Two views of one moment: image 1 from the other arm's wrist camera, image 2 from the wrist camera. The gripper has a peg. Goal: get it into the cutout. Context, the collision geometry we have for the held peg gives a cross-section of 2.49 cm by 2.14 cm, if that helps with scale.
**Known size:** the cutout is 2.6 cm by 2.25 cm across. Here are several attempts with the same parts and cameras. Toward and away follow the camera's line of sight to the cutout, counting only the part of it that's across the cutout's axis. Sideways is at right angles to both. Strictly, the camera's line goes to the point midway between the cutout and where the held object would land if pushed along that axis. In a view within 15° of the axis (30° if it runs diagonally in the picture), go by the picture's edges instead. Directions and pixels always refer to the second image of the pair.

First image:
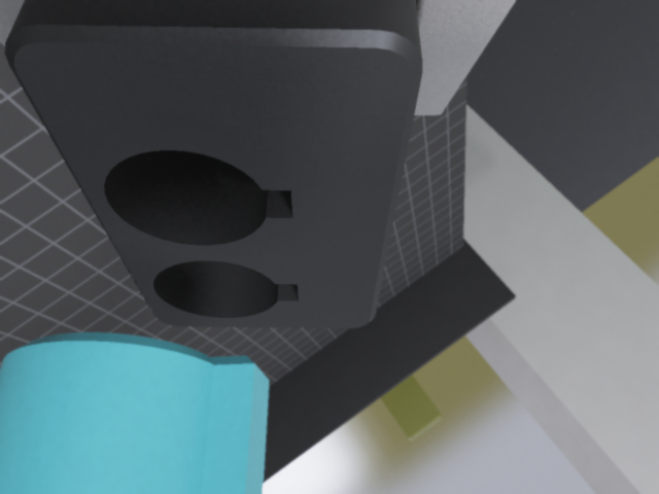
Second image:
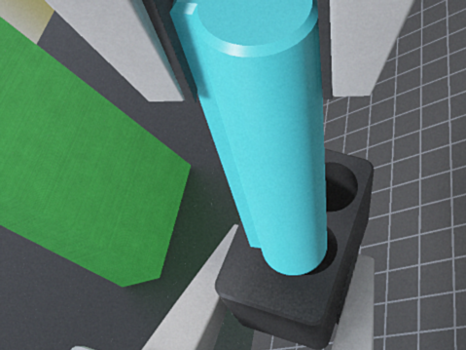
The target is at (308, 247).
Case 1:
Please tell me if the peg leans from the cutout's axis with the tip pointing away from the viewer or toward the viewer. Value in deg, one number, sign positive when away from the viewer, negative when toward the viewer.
-2

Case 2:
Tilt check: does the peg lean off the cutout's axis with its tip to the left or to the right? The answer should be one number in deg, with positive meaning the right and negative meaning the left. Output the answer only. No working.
-1

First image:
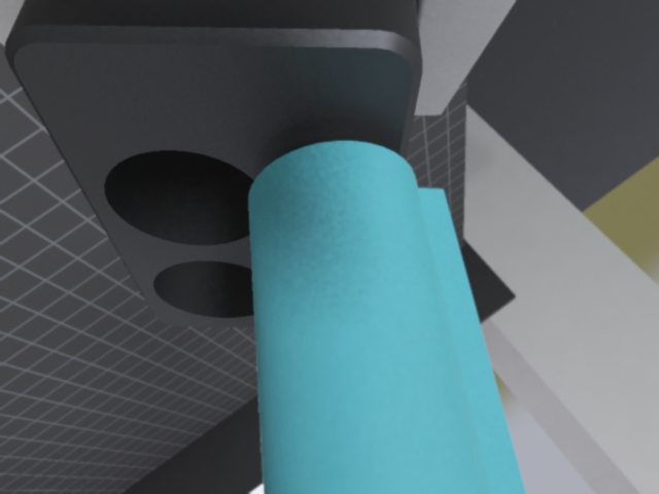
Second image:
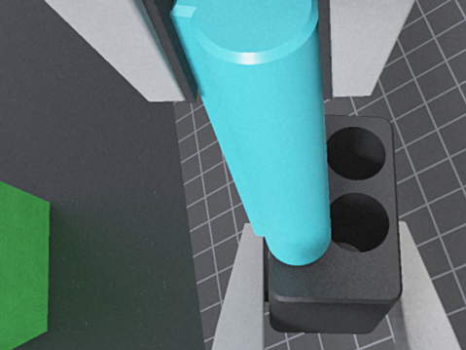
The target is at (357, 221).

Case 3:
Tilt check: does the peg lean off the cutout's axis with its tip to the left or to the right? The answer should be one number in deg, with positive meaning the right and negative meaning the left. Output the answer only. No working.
7

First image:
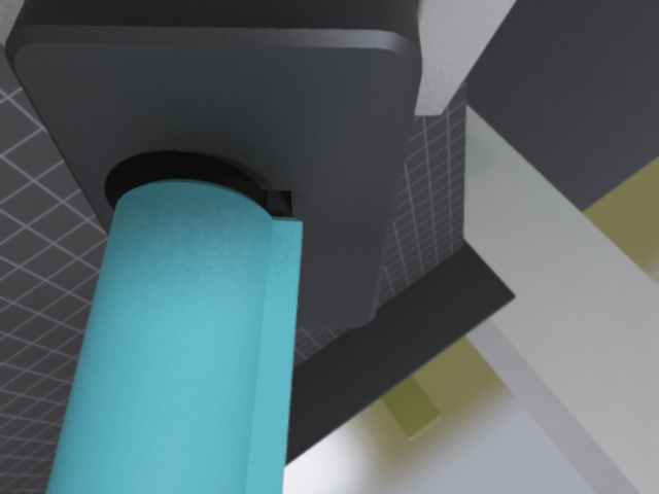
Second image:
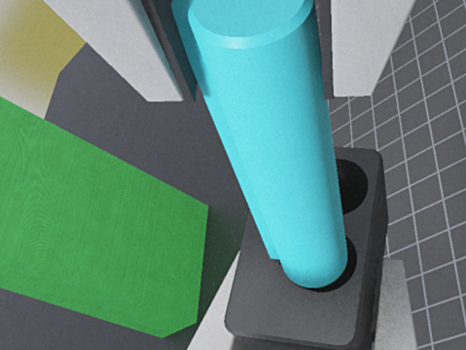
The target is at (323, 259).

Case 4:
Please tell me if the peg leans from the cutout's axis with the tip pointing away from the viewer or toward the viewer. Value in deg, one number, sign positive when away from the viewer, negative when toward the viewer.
-3

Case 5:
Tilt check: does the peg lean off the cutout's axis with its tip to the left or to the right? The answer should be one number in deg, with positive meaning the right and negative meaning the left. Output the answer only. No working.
-5

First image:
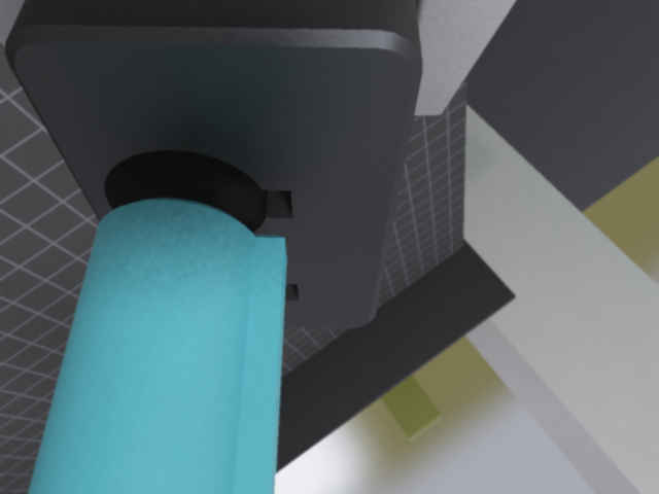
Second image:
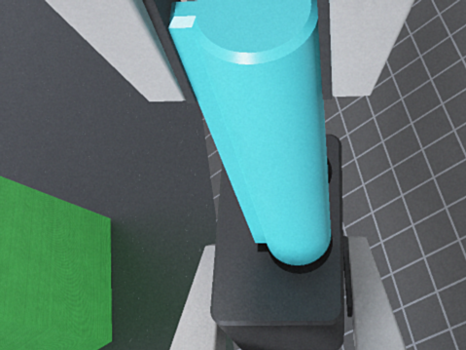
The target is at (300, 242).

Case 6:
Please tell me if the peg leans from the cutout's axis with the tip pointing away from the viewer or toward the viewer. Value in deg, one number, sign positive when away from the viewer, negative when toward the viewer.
0

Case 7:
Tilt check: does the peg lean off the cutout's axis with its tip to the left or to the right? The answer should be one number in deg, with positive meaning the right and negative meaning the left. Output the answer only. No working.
0

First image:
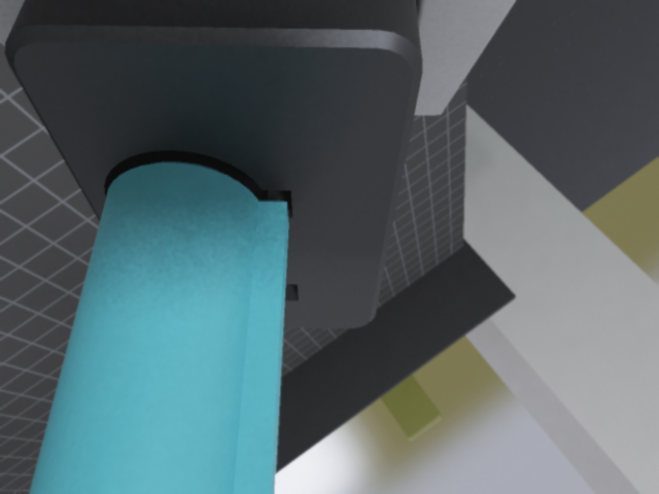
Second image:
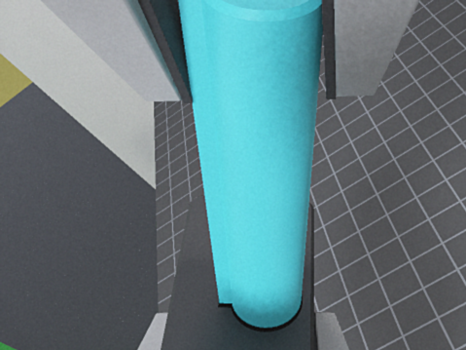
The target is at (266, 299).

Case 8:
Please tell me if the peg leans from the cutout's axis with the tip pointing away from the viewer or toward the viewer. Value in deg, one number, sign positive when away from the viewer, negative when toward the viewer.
0

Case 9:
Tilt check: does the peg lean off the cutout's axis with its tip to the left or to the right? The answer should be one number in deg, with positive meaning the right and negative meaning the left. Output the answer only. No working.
0

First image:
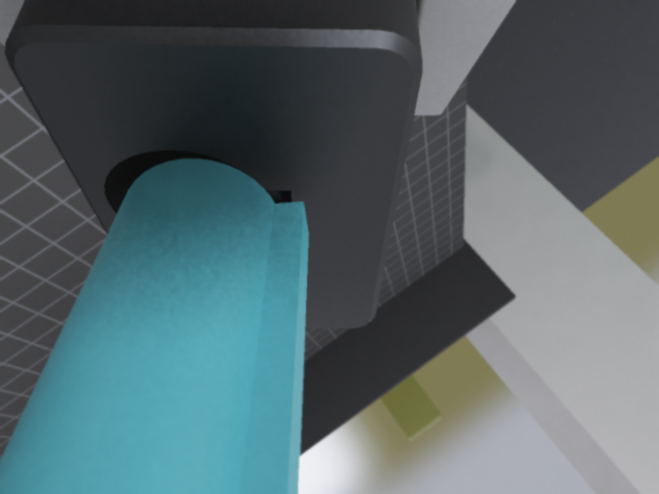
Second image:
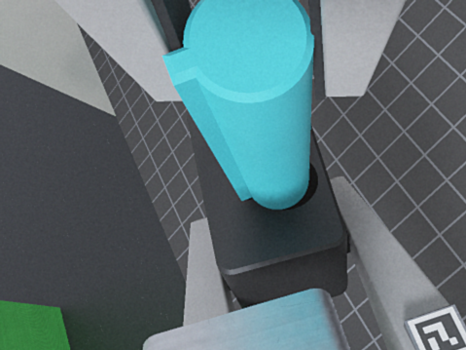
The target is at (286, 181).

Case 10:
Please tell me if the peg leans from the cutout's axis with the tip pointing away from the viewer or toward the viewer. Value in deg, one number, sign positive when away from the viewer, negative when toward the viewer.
19

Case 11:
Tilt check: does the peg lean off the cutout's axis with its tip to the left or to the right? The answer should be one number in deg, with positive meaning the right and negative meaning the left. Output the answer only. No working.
-1
